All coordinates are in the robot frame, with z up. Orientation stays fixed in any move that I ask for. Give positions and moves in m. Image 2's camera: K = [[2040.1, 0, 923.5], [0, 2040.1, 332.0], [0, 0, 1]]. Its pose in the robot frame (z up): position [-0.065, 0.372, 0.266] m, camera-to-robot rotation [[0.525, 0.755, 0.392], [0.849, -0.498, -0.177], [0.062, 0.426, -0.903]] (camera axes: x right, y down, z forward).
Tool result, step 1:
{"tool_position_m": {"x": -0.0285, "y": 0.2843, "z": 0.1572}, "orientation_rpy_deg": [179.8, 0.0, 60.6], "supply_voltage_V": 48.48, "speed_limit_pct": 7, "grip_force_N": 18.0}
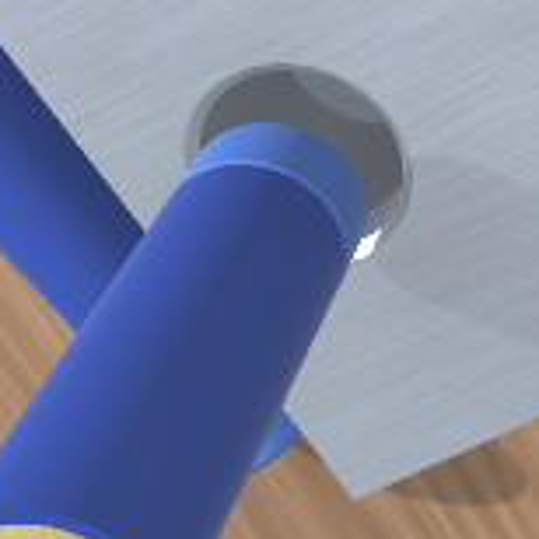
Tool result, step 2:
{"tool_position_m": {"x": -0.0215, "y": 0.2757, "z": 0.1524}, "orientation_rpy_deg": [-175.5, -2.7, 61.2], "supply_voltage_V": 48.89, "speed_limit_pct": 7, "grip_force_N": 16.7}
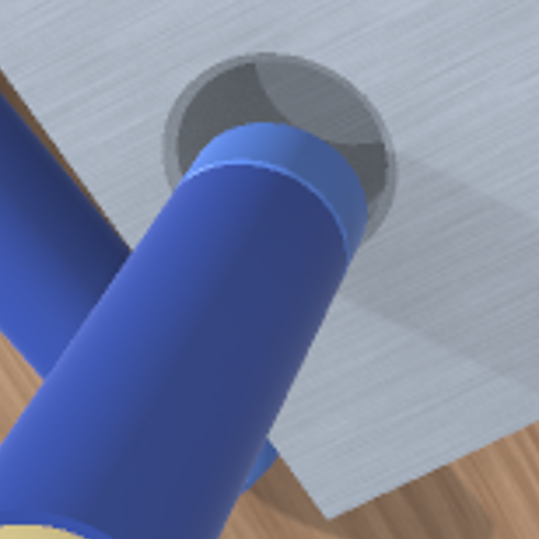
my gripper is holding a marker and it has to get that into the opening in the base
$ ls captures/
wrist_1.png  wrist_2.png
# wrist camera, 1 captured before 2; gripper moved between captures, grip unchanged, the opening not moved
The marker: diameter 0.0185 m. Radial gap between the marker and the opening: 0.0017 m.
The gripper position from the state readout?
{"x": -0.0215, "y": 0.2757, "z": 0.1524}

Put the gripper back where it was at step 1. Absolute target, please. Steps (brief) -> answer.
Now at {"x": -0.0215, "y": 0.2757, "z": 0.1524}
Move by {"x": -0.0070, "y": 0.0086, "z": 0.0048}
x: -0.0215 - 0.0070 = -0.0285
y: 0.2757 + 0.0086 = 0.2843
z: 0.1524 + 0.0048 = 0.1572
Answer: {"x": -0.0285, "y": 0.2843, "z": 0.1572}
